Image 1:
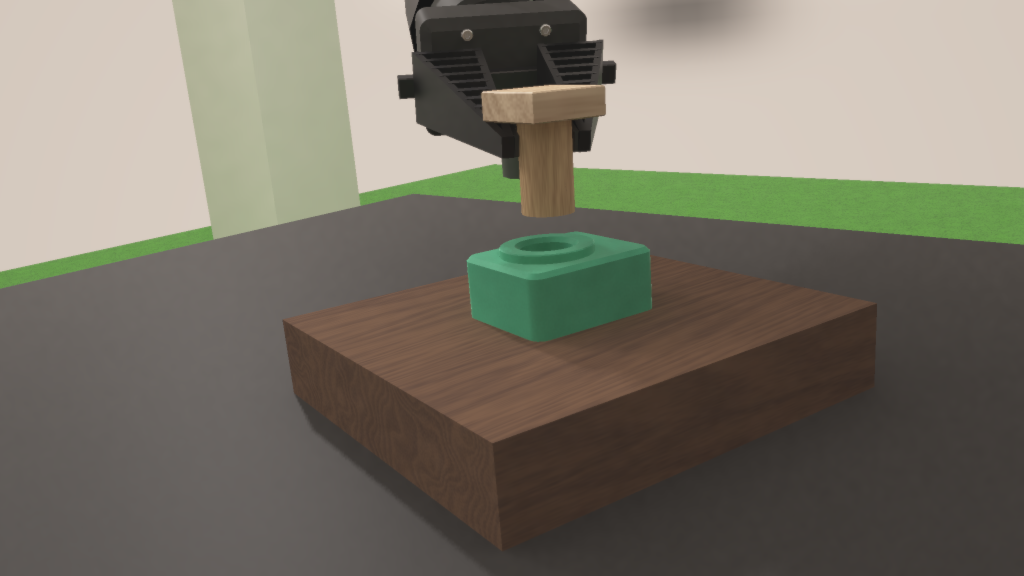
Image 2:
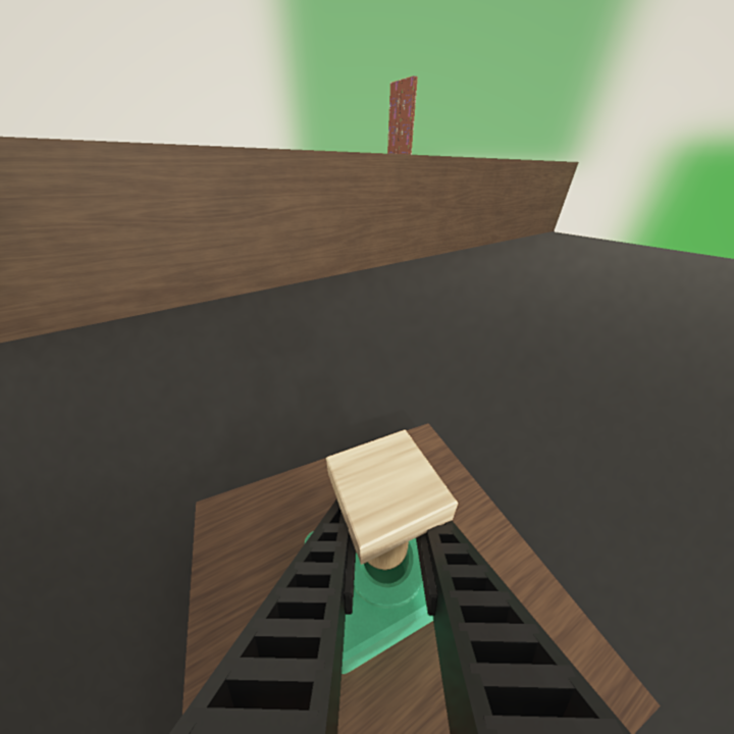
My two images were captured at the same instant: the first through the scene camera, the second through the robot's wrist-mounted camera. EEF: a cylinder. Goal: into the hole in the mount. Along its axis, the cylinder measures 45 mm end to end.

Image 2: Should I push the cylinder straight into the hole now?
No. Move the cylinder 1.5 mm to the right. Then guide it straight in.
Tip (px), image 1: [548, 212]
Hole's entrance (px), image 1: [546, 243]
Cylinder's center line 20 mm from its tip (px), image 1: [545, 158]
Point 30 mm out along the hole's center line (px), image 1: [541, 164]
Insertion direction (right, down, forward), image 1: [0.08, 0.96, 0.27]
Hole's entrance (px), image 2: [385, 554]
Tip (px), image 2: [383, 541]
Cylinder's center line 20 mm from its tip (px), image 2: [384, 517]
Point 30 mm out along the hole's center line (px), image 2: [389, 520]
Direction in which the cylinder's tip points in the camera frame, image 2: [0.01, 0.82, 0.58]
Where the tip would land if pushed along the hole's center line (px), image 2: [382, 553]
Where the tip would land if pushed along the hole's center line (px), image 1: [550, 243]
